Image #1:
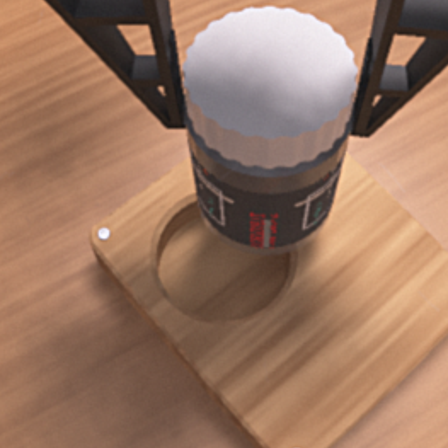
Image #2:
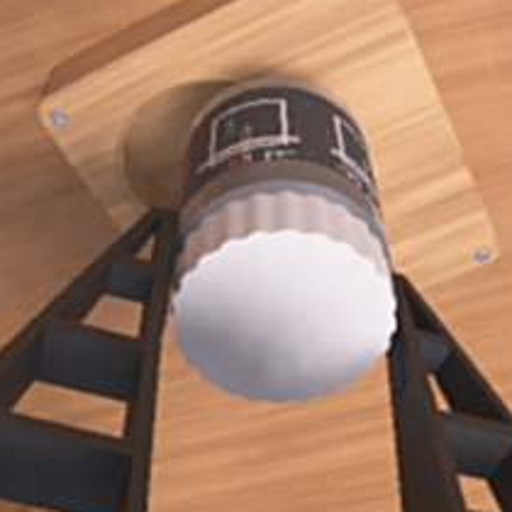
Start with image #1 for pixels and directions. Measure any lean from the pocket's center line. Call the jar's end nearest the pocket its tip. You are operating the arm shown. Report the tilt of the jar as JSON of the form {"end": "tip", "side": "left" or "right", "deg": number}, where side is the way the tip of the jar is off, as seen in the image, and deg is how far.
{"end": "tip", "side": "right", "deg": 4}
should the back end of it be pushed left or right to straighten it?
right
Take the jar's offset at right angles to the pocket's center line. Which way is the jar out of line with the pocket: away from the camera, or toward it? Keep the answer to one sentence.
It is out of line away from the camera.
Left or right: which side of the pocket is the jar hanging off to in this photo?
right
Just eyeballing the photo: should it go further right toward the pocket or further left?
It should go further left.
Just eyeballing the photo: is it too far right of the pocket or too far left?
It's too far right.
